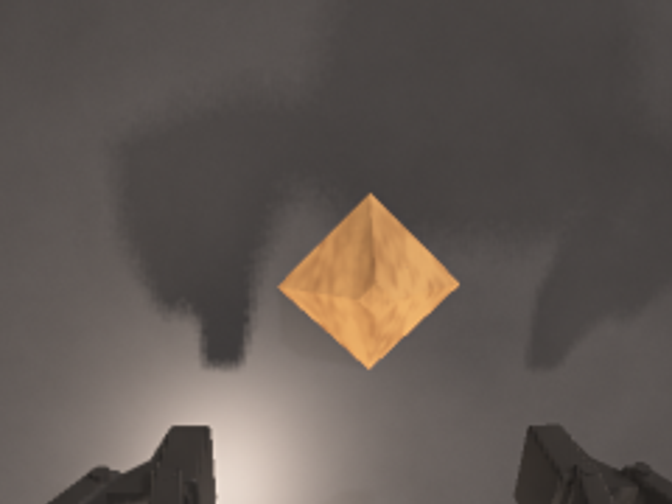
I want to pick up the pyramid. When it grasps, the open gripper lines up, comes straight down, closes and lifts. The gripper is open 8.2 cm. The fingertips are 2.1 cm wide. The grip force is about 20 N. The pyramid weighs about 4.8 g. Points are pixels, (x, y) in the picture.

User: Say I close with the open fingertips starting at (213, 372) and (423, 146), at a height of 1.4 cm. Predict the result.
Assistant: The fingers miss it, and close on air.
